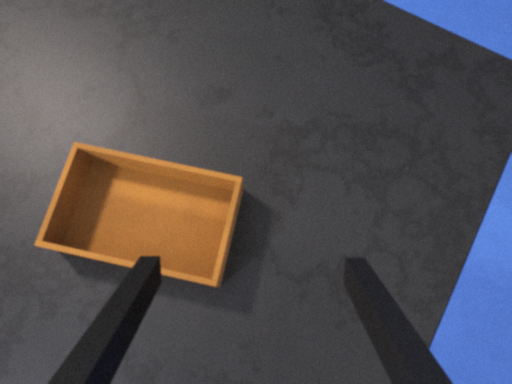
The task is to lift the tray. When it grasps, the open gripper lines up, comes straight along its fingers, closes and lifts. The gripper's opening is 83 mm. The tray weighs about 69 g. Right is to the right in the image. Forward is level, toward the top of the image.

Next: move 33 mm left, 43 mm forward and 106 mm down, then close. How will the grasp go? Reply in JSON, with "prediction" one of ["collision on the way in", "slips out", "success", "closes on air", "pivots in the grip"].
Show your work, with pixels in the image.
Open fingertips: (156, 219) and (264, 220)
Their height above the table: 9 mm
Way in: clear.
The fingers overlap it by 28 mm from their tips.
Width at the pads: 8 mm
Once gripped, the pads press on it head-on.
Weight: about 69 g
Center of mass: (149, 216)
The pads can hold that.
Answer: {"prediction": "success"}

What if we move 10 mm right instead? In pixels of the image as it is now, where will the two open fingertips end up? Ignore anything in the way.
(183, 268) and (364, 269)

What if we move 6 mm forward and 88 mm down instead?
(193, 267) and (312, 268)

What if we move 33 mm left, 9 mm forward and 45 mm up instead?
(35, 232) and (278, 234)

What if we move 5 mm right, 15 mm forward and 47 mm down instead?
(191, 246) and (331, 247)
